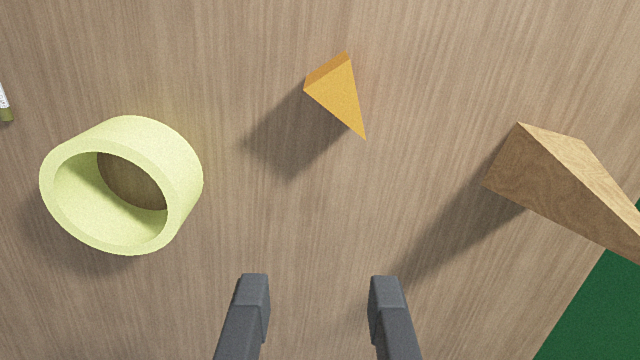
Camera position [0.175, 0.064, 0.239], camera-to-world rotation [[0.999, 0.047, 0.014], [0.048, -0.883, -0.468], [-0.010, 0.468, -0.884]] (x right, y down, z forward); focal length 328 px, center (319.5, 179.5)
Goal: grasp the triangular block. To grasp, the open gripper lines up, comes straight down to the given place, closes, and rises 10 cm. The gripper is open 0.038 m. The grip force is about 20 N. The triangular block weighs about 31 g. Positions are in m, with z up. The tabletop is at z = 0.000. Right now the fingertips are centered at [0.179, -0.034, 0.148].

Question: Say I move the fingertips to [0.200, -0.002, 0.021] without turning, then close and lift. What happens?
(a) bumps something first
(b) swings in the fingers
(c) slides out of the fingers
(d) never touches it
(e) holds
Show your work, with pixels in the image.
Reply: Open fingertips: [326, 116] and [382, 117]
Their height above the table: 0.021 m
Way in: clear.
The fingers overlap it by 0.023 m from their tips.
Width at the pads: 0.020 m
Once gripped, the pads press on it about 20° from head-on.
Weight: about 31 g
Center of mass: [338, 89], 0.020 m horizontally from the middle of where it's gripped
The pads can hold that.
Answer: e
